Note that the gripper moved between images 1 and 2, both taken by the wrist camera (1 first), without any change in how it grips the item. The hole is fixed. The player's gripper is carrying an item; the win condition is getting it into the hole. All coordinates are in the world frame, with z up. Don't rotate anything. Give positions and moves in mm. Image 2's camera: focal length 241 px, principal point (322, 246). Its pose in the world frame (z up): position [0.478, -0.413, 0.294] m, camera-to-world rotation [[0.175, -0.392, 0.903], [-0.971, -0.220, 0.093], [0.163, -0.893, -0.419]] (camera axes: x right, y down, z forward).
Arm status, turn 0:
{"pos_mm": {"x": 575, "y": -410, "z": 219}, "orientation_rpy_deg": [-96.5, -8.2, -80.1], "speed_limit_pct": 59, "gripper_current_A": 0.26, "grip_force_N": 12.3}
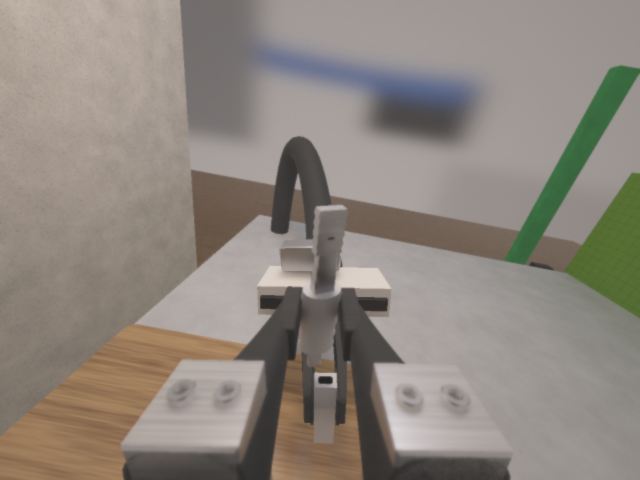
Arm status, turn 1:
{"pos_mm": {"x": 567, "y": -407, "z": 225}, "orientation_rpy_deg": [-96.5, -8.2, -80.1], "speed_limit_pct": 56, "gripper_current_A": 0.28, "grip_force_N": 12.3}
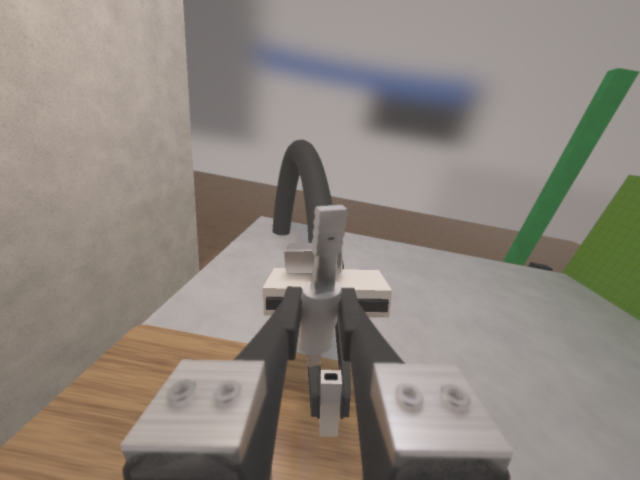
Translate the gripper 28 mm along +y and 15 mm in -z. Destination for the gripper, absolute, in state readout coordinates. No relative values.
{"x": 567, "y": -379, "z": 210}
